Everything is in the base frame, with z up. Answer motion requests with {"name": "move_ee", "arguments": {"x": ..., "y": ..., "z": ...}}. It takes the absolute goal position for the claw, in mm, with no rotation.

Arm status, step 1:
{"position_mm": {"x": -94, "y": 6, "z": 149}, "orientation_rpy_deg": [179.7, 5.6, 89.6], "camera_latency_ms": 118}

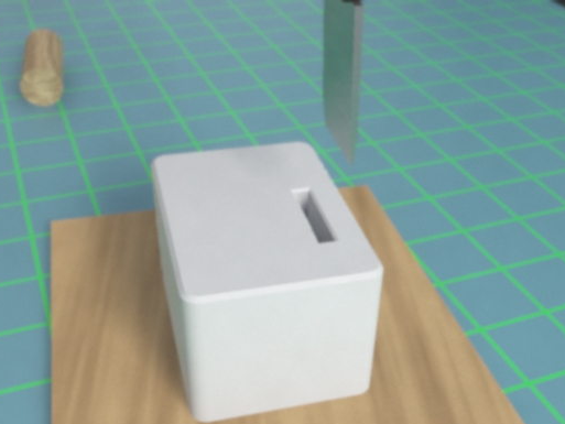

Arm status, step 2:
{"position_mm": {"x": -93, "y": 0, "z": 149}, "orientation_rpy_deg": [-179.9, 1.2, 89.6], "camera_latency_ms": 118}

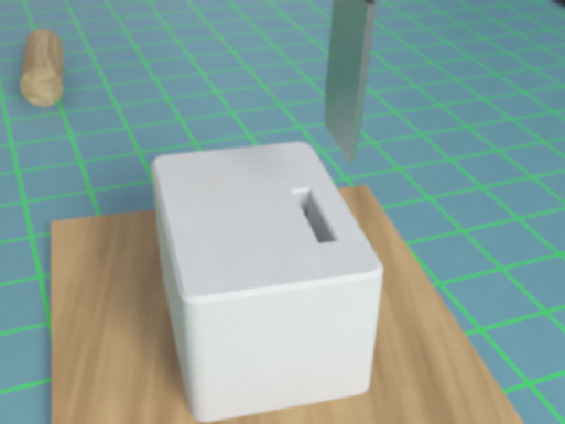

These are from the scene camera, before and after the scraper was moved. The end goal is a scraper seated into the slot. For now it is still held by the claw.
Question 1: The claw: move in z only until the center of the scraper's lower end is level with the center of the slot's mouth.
{"name": "move_ee", "arguments": {"x": -93, "y": 0, "z": 126}}
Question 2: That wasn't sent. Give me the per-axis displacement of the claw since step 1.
{"x": 1, "y": -6, "z": 0}
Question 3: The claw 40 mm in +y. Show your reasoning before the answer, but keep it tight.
Now at {"x": -93, "y": 0, "z": 149}
Move by {"x": 0, "y": 40, "z": 0}
x: -93 + 0 = -93
y: 0 + 40 = 40
z: 149 + 0 = 149
Final answer: {"name": "move_ee", "arguments": {"x": -93, "y": 40, "z": 149}}
